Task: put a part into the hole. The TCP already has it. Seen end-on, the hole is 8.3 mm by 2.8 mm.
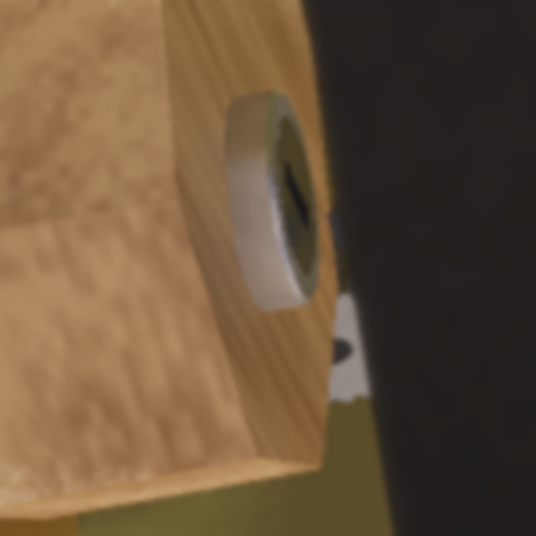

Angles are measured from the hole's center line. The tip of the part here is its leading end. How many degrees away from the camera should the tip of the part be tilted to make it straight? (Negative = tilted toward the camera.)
4°

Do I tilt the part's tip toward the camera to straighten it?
No.

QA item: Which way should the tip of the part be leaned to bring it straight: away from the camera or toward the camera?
The tip should be leaned 4° away from the camera.

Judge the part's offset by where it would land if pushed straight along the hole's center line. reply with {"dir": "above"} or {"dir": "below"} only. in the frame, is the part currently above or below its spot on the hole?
{"dir": "below"}

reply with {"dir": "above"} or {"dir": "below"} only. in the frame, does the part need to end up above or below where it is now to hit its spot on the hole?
{"dir": "above"}

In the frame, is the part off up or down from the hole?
down

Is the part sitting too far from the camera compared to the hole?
Yes

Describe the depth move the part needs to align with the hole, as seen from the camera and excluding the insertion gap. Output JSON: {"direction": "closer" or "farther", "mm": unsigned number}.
{"direction": "closer", "mm": 6.1}

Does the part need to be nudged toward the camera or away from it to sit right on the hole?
Toward it
